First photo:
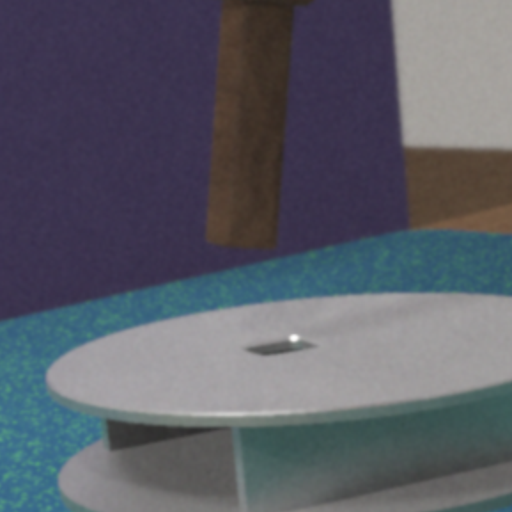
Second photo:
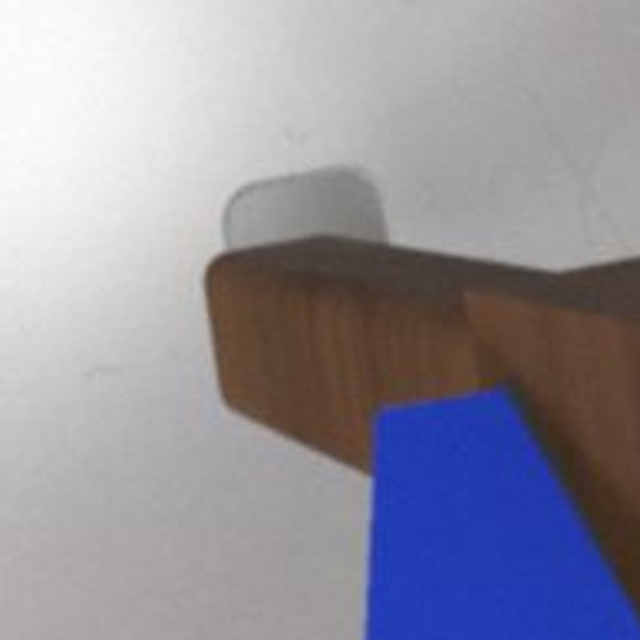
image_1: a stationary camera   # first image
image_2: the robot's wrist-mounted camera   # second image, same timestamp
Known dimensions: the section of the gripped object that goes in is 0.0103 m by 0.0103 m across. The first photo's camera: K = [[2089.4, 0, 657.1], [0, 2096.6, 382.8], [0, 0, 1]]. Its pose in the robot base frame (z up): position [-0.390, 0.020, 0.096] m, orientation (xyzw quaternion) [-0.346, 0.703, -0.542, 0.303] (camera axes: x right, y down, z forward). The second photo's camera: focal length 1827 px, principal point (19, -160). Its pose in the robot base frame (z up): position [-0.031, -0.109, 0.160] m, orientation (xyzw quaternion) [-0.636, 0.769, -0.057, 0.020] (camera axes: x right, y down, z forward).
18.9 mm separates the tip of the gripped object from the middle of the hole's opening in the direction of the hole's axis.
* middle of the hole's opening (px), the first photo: (281, 345)
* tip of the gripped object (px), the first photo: (241, 246)
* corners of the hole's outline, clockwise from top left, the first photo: (237, 346), (297, 335), (326, 344), (265, 355)
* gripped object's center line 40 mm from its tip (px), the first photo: (257, 14)
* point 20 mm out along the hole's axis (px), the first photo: (271, 234)
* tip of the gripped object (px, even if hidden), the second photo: (283, 323)
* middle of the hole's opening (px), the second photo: (315, 259)
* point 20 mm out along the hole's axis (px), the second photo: (378, 294)
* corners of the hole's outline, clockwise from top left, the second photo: (223, 196), (374, 165), (407, 322), (255, 354)
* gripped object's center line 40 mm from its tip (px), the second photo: (611, 423)
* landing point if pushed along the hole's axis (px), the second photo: (236, 285)
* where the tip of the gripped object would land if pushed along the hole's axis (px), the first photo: (251, 351)
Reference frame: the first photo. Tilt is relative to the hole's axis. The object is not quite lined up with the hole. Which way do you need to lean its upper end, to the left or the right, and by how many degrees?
To the left, 9°
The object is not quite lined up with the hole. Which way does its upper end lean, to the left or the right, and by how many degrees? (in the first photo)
To the right, 9°
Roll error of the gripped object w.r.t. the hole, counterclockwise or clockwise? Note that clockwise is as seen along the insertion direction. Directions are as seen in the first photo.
clockwise
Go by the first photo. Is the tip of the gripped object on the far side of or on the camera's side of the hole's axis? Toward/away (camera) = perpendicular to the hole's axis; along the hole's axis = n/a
camera's side
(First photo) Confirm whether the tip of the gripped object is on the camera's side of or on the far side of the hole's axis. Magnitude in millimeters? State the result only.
camera's side, 3.2 mm
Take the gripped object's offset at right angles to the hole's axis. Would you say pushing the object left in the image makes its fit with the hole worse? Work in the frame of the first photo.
Yes
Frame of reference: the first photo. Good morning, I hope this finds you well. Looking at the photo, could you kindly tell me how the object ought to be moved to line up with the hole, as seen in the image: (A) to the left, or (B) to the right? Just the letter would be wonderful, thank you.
B
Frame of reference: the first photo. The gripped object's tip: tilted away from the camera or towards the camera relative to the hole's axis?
towards
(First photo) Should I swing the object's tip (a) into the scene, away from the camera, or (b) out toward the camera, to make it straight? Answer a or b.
a
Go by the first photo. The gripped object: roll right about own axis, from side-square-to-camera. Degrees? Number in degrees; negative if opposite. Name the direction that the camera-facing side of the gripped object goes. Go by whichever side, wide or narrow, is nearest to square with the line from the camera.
22
